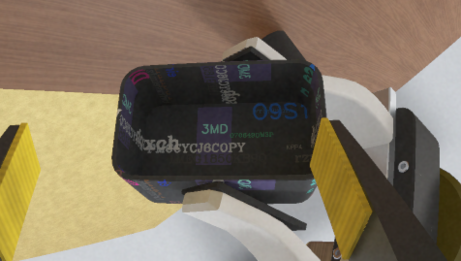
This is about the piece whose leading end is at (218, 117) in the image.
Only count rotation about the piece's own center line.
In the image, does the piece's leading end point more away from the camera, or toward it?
toward
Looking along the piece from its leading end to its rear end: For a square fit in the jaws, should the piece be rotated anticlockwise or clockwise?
clockwise
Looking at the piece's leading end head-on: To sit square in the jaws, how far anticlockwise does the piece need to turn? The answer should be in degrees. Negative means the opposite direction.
-11
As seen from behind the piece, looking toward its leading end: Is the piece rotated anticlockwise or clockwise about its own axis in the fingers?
clockwise
